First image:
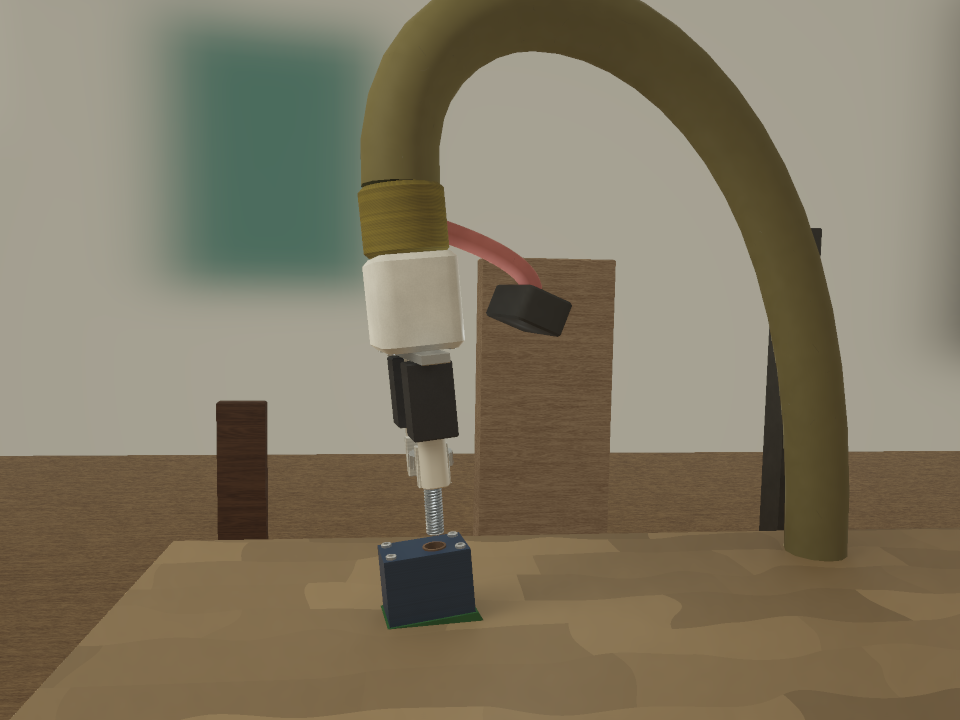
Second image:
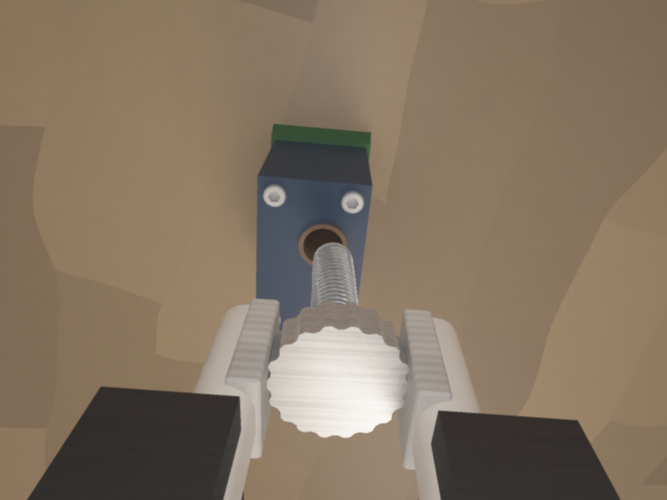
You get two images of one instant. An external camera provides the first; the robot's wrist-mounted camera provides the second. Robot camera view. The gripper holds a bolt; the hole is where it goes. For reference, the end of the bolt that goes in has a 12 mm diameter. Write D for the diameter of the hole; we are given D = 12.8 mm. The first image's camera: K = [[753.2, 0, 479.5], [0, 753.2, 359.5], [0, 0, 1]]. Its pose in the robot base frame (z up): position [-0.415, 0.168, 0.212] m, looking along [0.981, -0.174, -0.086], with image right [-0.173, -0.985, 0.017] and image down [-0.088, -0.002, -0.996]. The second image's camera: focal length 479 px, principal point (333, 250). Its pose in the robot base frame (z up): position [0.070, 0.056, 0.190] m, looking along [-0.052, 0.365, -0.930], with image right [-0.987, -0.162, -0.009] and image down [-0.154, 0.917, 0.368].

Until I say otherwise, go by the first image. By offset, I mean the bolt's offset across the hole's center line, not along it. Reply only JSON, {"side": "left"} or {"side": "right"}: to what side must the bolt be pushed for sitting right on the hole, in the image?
{"side": "left"}

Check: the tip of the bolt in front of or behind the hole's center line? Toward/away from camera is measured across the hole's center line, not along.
in front

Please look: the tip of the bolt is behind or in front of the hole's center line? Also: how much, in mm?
3 mm in front

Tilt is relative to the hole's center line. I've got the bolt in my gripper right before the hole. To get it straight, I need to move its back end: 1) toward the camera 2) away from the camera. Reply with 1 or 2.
2

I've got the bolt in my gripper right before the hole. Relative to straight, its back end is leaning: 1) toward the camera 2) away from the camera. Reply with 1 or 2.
1
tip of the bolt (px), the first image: (435, 532)
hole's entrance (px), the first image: (434, 545)
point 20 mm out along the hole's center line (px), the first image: (431, 516)
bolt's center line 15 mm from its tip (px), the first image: (433, 510)
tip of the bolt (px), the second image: (332, 259)
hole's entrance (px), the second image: (323, 246)
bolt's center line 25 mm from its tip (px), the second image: (334, 305)
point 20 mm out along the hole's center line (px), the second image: (320, 278)
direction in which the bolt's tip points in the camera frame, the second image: [-0.02, -0.44, 0.90]
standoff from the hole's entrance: 10 mm
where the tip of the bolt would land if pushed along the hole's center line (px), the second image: (333, 245)
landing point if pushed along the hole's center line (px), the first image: (436, 546)
